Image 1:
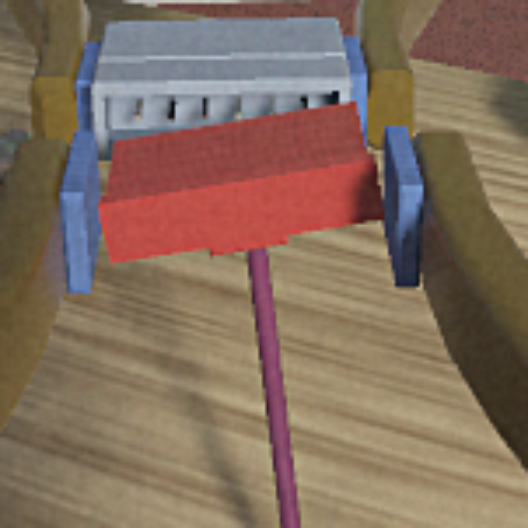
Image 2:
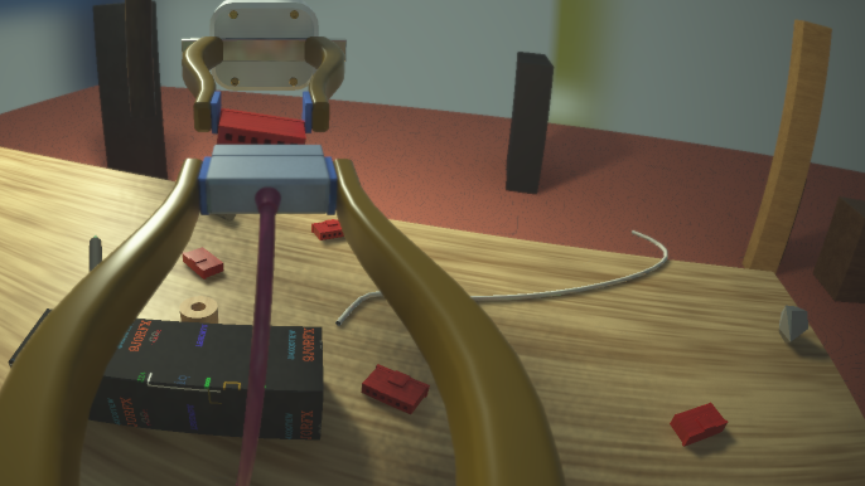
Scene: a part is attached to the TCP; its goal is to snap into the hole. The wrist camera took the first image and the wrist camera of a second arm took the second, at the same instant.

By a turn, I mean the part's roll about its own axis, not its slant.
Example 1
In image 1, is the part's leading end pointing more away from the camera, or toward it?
away
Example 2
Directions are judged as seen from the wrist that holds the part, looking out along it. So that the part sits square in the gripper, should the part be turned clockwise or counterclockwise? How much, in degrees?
clockwise, 9°
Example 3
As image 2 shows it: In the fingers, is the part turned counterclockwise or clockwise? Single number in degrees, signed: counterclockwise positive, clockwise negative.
-9
